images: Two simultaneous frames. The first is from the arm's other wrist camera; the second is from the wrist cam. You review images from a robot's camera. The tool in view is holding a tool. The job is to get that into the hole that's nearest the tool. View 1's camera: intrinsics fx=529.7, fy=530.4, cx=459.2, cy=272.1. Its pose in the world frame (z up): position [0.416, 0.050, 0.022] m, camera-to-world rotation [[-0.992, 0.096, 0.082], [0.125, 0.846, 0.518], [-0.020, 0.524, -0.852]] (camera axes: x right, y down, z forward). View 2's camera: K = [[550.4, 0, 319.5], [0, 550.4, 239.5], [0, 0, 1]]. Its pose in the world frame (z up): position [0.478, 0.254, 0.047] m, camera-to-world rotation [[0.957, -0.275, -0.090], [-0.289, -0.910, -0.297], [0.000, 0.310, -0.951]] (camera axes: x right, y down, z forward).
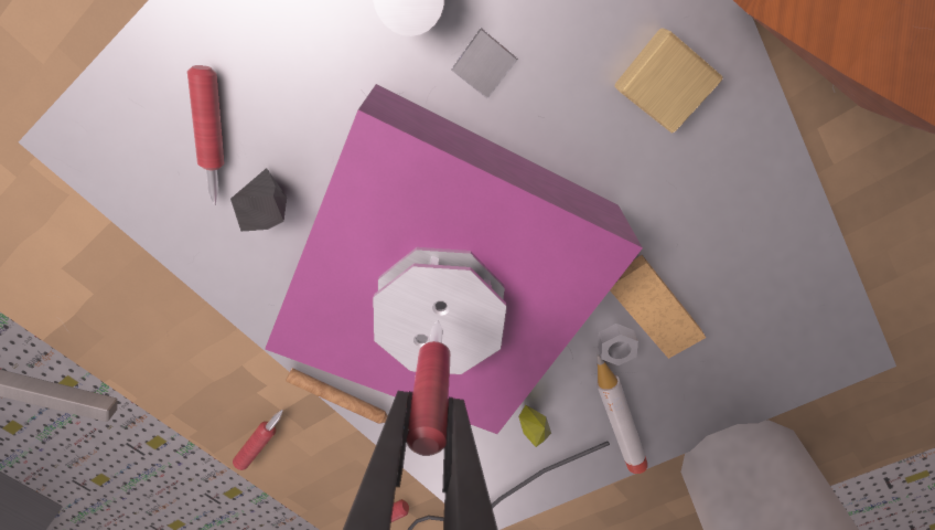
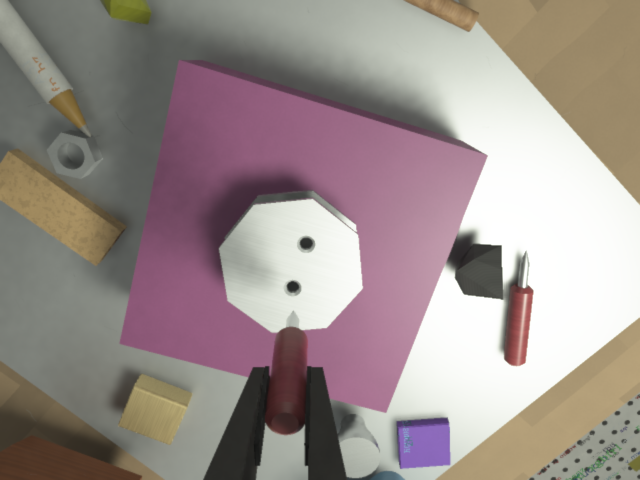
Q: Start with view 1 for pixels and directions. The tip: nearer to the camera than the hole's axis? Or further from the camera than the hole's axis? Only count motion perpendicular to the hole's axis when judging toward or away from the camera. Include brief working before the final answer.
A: View 1: tip at [438, 320], hole at [440, 307]
View 2: tip at [293, 311], hole at [292, 288]
Let g be the gap along the axis, d the offset away from view 1's camera, and s the offset to the right in view 1
s ≈ -0.7 mm
In view 1 it looks 5.0 mm out along the axis: 0.58 g + 0.81 d = 5.0
In view 2 it looks 8.7 mm out along the axis: 0.39 g - 0.9 d + 0.18 s = 8.7
Solving: g = 13.9 mm, d = -3.8 mm
Answer: nearer
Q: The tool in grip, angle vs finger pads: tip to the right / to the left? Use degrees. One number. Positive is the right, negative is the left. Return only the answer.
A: 0
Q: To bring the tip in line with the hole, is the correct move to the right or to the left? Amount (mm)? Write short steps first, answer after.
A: Tip at [438, 320], hole at [440, 307]
Gap along the axis ≈ 13.8 mm
Pushed straight in, it lands at [439, 300]
Its miss has a component of 1.7 px to the left
Scale that way ≈ 2.44 px/mm
Offset = 1.7 / 2.44 = 0.7 mm
Answer: right, 0.7 mm
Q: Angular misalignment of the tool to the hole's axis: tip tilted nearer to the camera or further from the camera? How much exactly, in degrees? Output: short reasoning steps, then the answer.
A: If it were straight, the tool would be seen about 37° from end-on
It's seen about 34° from end-on
Its tail end leans 37 - 34 = 3° nearer to the camera, so its tip points further from the camera
Answer: further, 3°
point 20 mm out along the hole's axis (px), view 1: [438, 338]
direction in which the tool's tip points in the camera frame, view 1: [0.02, -0.48, 0.88]
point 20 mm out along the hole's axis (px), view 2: [290, 309]
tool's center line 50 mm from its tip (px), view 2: [287, 393]
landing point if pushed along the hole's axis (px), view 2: [295, 296]
